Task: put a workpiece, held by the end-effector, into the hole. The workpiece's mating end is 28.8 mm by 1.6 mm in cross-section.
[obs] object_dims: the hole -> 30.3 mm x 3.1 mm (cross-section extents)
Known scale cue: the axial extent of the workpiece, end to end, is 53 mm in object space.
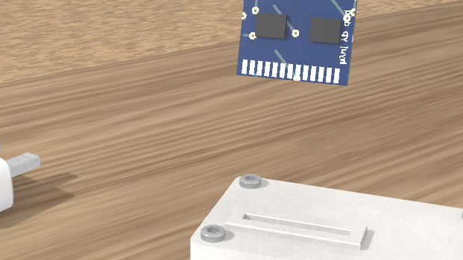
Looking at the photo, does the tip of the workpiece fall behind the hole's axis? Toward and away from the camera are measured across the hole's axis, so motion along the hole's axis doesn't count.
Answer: no
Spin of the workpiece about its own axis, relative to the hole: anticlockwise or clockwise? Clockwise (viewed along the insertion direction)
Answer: clockwise
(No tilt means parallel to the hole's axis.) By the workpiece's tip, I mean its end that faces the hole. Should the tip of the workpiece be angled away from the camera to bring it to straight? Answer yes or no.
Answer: yes
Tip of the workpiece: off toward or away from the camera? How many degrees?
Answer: Toward, 22°
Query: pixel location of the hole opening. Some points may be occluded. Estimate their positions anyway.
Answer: (296, 224)
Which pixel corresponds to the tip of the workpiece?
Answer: (291, 80)
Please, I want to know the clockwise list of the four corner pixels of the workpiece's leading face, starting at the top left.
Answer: (236, 74), (346, 85), (347, 86), (238, 75)
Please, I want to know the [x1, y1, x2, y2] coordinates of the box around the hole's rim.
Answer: [242, 213, 351, 235]
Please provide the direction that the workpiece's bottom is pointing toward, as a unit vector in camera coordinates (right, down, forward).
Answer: [-0.11, 0.99, 0.08]
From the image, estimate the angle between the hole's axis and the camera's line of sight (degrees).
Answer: 62°
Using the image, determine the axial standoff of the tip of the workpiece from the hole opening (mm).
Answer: 43.1 mm
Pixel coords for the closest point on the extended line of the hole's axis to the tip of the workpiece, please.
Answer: (305, 75)
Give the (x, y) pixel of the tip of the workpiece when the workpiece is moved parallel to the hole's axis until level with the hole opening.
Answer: (284, 230)
